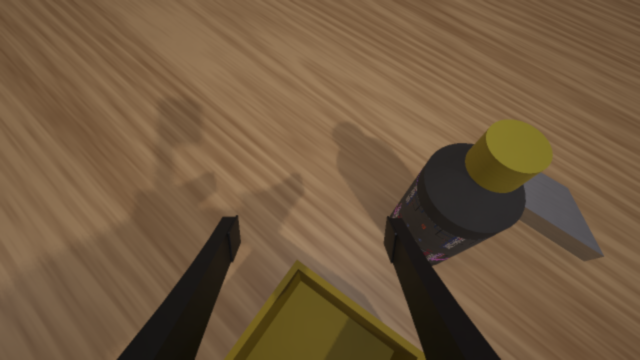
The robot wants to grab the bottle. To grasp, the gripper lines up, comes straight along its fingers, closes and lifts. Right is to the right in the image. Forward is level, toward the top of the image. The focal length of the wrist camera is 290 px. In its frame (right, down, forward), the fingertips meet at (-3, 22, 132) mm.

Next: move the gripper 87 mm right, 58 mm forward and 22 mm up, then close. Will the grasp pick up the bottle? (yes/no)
no
